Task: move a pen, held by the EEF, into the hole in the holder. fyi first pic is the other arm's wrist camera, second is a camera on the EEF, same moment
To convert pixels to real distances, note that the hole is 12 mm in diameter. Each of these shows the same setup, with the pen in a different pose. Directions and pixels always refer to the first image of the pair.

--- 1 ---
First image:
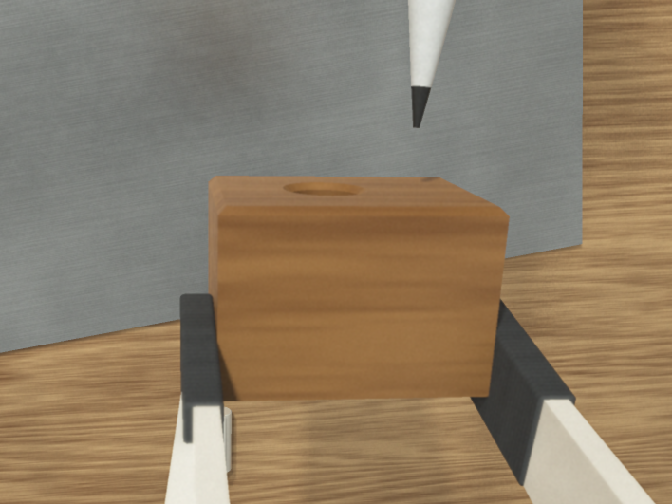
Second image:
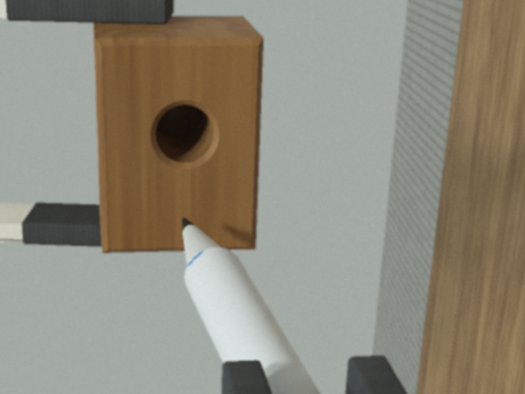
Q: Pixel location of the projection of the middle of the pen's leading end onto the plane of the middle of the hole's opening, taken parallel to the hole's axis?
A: (411, 190)
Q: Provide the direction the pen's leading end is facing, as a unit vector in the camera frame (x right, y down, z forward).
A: [-0.09, 0.98, 0.20]

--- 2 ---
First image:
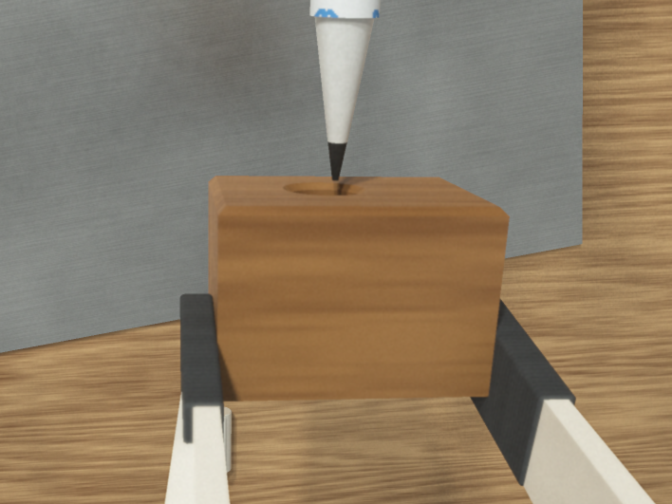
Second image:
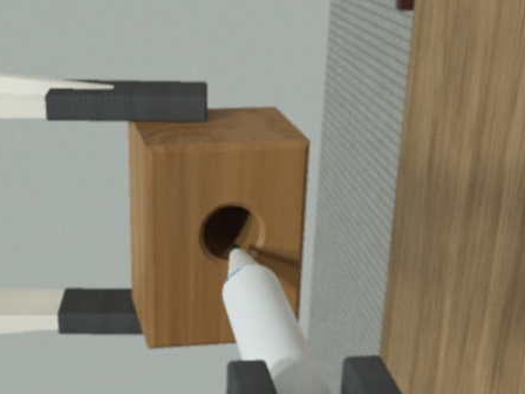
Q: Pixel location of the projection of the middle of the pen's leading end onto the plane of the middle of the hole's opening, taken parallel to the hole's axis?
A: (334, 188)
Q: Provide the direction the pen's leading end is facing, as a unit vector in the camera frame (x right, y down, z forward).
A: [-0.02, 0.92, 0.40]

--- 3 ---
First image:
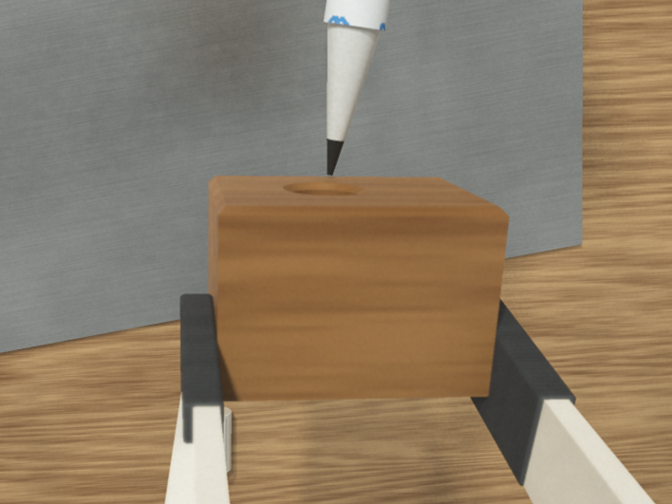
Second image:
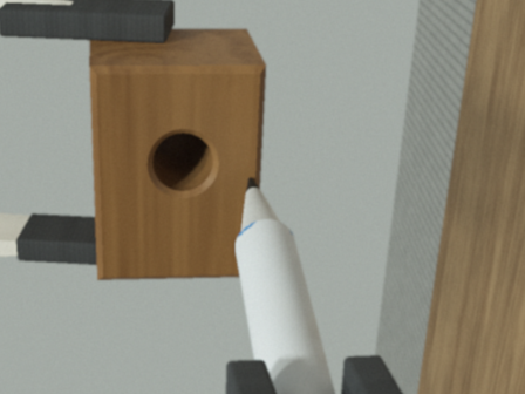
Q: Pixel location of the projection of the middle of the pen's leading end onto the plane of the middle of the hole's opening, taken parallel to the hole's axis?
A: (329, 177)
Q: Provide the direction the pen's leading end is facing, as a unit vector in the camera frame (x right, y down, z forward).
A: [-0.14, 0.93, 0.33]
